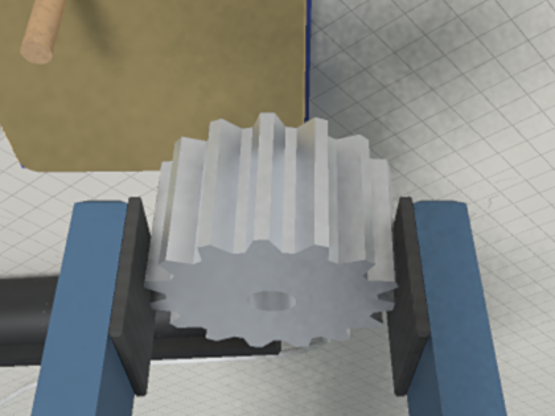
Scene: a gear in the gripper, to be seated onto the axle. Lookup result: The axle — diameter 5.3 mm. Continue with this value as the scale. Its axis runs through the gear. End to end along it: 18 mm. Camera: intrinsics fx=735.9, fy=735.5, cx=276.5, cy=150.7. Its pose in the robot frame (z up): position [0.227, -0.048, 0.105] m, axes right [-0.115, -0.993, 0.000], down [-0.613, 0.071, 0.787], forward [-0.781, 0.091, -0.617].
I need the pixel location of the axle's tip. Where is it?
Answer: [36, 53]
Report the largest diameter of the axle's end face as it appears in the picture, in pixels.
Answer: 33
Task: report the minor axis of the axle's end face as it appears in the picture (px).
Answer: 21
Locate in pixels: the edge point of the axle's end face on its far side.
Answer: [36, 63]
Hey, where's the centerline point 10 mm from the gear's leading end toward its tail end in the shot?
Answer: [273, 245]
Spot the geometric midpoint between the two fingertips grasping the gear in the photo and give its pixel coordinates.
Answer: [270, 235]
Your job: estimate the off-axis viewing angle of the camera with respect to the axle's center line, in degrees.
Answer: 47
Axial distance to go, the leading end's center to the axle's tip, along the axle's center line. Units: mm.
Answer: 28 mm
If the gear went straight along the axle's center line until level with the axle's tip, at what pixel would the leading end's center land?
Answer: [276, 47]
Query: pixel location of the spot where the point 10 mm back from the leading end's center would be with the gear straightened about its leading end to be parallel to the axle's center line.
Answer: [275, 243]
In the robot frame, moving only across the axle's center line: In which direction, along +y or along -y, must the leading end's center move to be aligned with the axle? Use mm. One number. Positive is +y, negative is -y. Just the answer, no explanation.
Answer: 41
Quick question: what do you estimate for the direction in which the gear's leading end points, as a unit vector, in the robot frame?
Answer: [0.04, -0.04, -1.00]
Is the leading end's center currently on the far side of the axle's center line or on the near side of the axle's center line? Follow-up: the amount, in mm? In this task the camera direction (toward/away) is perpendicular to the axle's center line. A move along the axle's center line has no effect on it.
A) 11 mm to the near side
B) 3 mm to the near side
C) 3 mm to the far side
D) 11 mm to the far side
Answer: A
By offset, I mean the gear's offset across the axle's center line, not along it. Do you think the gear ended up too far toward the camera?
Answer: Yes
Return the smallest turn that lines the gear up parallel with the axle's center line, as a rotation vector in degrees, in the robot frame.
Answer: [2, 3, 0]
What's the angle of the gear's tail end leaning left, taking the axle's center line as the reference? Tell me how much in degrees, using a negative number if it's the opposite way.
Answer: 1
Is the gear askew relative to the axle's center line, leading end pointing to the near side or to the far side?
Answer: near side
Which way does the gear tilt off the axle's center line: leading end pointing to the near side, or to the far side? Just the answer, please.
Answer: near side
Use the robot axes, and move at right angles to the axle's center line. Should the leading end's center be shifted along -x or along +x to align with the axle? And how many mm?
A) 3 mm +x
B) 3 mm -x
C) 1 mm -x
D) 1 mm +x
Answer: A
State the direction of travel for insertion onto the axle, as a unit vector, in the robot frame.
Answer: [0.00, 0.00, -1.00]
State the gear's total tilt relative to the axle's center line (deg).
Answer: 3
